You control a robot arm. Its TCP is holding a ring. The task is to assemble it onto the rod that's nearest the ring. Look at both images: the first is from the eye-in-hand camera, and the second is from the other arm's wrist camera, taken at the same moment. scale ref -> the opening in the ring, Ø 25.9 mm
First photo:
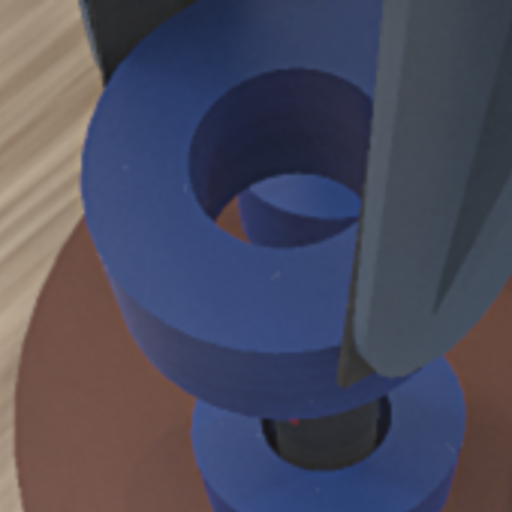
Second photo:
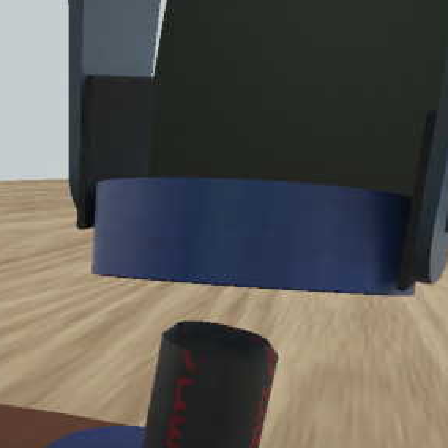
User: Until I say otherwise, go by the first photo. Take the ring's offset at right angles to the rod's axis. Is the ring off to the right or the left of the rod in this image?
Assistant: The left
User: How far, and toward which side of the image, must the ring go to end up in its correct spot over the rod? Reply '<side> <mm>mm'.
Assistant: right 4.1mm
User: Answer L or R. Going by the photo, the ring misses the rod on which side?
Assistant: L
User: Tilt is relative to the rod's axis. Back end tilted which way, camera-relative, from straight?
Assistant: Toward the camera.
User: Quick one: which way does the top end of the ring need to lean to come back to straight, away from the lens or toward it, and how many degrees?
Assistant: Away from the lens, 10°
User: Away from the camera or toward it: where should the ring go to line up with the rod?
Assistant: Away from it
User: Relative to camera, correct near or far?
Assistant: Far
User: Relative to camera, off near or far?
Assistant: Near
